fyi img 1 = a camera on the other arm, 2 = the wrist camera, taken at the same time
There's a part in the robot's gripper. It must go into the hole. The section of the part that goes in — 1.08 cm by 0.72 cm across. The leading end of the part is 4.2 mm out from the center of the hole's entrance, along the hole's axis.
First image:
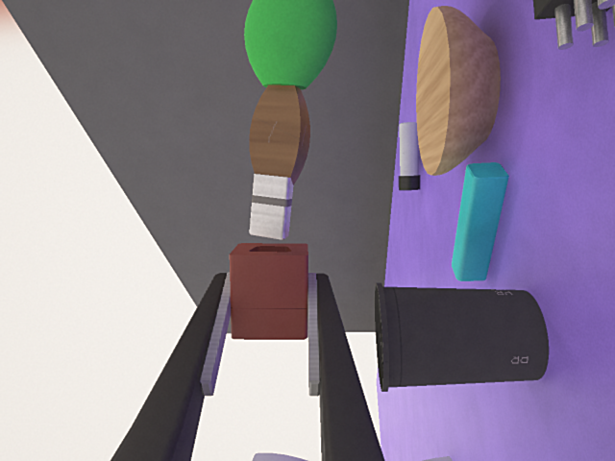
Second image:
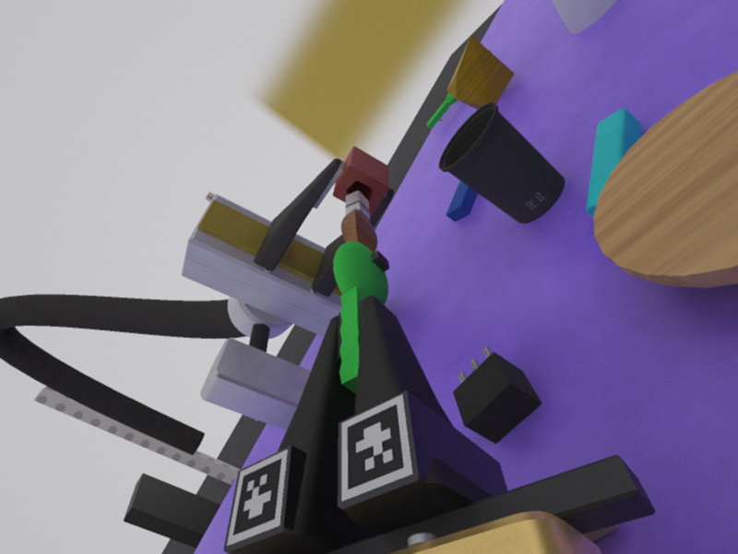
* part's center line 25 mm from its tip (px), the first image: [279, 146]
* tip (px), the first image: [271, 235]
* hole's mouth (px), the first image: [271, 248]
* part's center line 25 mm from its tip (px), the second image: [359, 230]
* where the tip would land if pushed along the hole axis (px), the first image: [271, 250]
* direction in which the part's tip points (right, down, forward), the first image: [-0.10, 0.99, 0.13]
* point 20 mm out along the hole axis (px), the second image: [357, 212]
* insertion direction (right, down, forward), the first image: [-0.01, 0.99, 0.15]
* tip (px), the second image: [357, 200]
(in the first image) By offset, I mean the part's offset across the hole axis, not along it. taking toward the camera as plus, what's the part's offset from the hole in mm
+2.4 mm
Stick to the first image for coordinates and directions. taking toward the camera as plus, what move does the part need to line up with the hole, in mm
-2.4 mm
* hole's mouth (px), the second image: [360, 191]
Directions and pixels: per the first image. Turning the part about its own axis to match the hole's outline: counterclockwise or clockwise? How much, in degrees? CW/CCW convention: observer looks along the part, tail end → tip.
counterclockwise, 22°
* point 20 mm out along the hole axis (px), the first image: [270, 179]
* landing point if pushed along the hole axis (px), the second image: [358, 195]
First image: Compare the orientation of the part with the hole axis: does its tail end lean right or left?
right
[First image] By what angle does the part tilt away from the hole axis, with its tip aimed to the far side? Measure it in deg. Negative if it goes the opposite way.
0
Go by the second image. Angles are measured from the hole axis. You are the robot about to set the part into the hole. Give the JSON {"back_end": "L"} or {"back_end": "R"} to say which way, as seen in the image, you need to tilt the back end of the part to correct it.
{"back_end": "L"}
